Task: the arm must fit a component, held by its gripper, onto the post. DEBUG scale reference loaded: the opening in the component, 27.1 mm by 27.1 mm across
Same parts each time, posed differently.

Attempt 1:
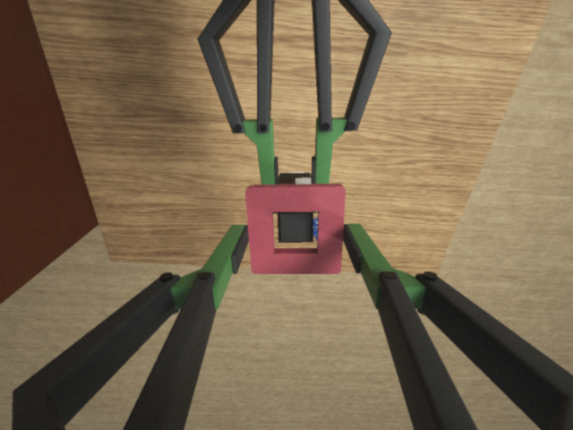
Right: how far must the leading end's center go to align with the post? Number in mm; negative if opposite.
0

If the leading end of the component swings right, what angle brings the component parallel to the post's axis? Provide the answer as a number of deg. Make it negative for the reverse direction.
0

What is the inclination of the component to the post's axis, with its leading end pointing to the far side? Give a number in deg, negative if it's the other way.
0

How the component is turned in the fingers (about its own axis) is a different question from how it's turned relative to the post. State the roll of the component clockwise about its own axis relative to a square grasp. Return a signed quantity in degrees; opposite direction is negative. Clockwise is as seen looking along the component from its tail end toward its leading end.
0

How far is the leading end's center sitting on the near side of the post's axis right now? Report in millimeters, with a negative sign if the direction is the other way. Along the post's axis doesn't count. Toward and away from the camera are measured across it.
0

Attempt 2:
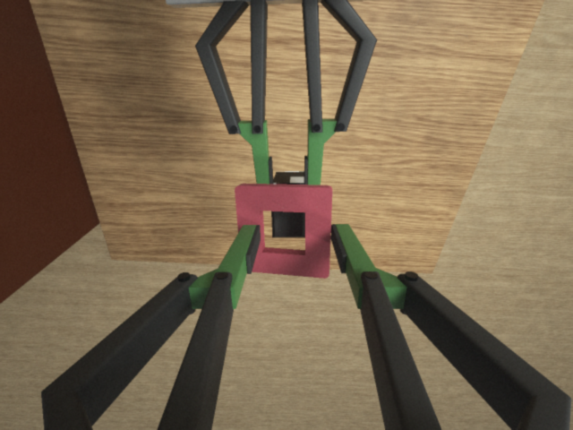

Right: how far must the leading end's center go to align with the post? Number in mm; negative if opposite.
+2

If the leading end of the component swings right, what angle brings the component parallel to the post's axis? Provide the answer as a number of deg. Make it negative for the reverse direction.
-10

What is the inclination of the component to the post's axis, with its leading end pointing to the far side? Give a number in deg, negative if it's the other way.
+1

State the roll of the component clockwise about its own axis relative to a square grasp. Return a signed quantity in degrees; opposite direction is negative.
0

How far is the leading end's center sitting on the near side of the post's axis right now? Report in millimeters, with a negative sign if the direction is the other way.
+1

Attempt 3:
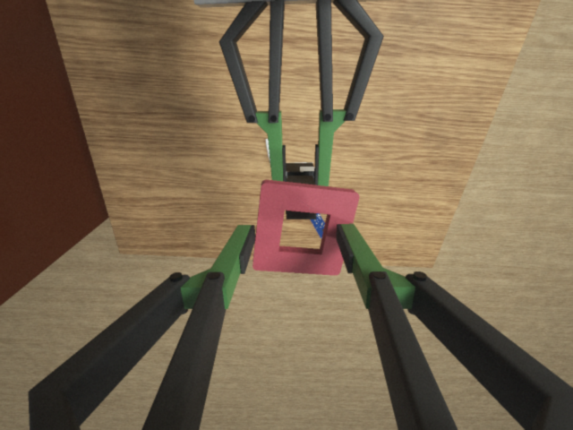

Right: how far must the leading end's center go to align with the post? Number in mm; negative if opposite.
0

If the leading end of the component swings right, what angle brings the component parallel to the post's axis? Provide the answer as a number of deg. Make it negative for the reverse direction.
+7

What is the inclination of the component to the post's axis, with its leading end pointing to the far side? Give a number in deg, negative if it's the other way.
-3

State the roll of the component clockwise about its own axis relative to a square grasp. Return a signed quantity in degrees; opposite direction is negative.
+9

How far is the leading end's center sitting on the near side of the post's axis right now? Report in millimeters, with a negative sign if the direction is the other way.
-5

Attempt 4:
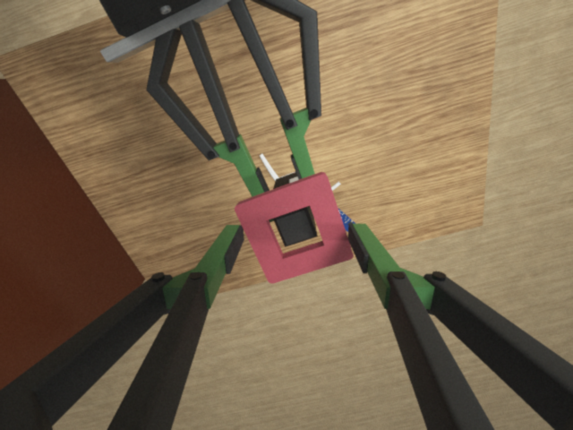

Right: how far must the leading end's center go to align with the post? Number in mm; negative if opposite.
0

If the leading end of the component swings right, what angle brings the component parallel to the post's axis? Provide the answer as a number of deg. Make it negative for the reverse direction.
0

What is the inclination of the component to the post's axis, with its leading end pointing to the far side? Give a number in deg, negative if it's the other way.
0

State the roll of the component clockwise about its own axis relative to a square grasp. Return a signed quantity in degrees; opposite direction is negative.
-20

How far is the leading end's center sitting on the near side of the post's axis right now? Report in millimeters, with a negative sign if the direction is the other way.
0

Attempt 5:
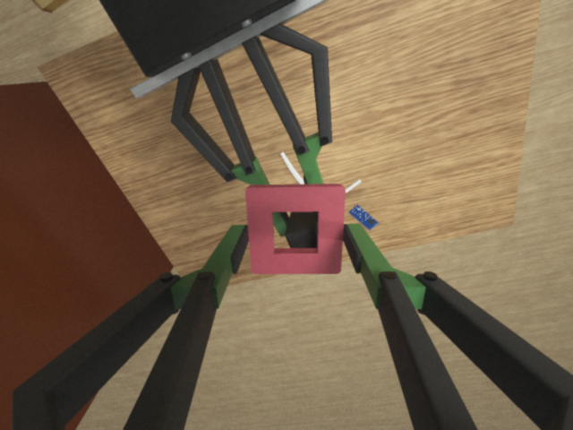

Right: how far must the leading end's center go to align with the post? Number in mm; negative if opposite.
+8

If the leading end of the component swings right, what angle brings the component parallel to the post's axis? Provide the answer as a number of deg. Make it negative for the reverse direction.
+5

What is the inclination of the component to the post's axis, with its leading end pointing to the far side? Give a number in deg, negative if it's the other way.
+4

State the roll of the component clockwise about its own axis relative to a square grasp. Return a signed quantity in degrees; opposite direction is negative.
0

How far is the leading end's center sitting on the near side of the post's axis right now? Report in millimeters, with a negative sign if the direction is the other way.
+16

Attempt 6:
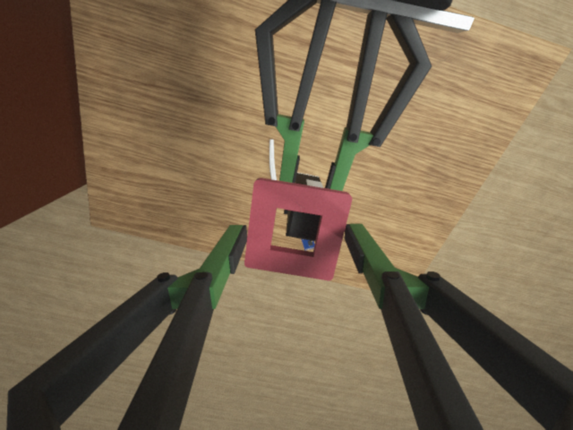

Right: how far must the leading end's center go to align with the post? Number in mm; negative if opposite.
+6

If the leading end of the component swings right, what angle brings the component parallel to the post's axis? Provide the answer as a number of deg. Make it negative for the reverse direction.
-1

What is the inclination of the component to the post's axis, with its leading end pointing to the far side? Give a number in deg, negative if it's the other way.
+1

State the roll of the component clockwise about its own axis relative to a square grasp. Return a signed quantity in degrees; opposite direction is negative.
+10

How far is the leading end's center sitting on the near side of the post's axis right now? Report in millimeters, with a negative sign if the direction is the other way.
+2

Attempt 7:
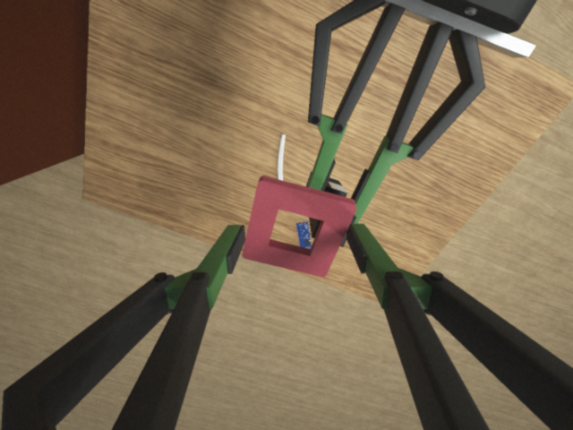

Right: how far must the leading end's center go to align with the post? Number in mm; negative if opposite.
+24

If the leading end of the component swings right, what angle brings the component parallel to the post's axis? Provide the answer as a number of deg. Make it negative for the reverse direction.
-4

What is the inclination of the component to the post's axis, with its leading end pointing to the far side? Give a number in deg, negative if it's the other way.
-10

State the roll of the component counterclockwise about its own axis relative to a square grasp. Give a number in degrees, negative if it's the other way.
-16

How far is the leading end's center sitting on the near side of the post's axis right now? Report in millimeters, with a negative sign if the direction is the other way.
+9

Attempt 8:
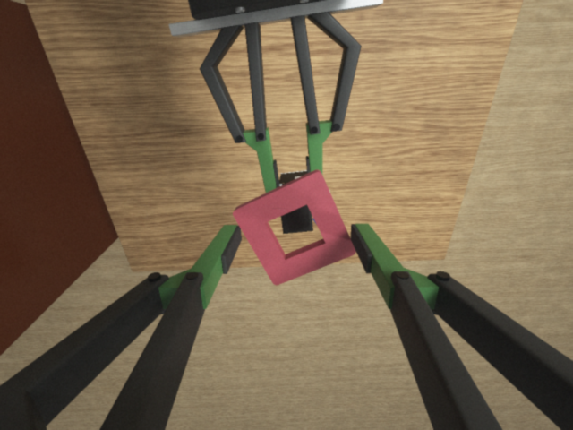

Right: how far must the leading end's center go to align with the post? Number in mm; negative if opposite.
+1

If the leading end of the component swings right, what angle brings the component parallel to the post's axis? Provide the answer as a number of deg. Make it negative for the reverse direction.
0

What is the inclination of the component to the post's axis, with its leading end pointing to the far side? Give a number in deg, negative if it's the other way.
0

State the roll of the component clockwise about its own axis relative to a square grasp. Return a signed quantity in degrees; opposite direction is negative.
-25

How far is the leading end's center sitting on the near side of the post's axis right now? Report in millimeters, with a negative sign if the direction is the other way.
+4
